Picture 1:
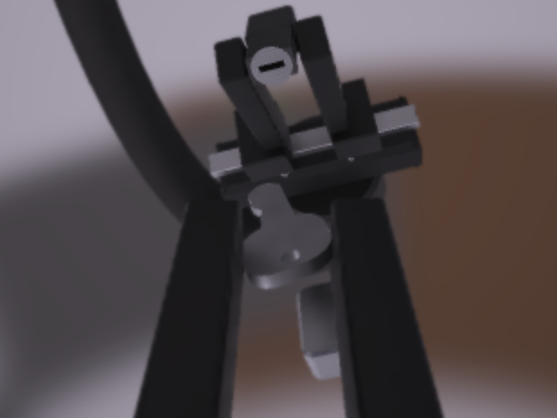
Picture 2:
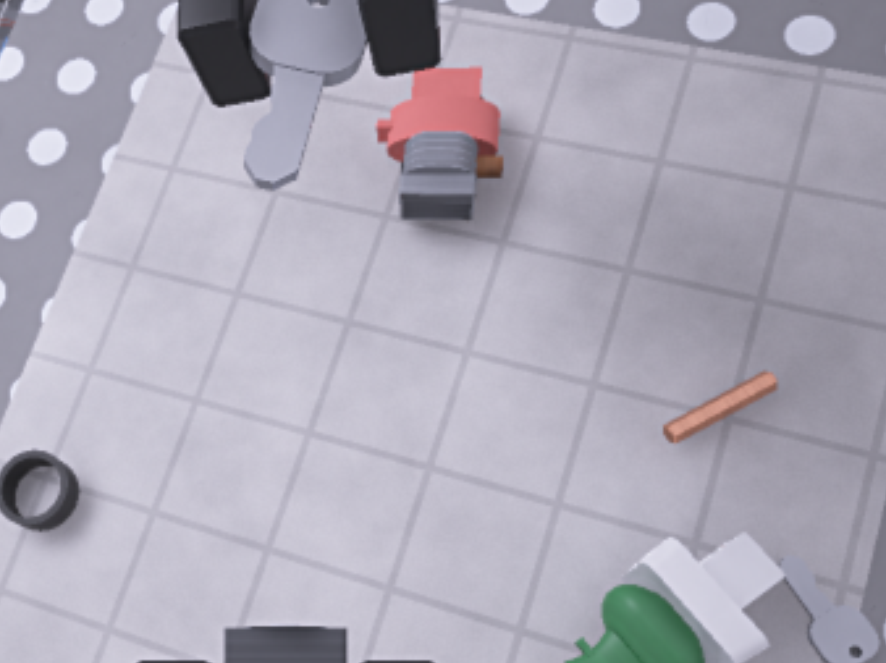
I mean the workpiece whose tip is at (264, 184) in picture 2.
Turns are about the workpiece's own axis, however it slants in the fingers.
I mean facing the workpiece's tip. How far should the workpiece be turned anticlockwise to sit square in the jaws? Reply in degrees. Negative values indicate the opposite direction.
17.4
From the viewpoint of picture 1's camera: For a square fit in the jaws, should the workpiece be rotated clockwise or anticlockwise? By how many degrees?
17.4 deg clockwise
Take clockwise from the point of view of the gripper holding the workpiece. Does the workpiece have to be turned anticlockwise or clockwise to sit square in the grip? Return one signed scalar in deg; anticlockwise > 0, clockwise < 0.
-17.4
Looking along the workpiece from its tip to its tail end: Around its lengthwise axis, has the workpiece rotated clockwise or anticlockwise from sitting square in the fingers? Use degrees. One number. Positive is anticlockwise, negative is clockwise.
-17.4
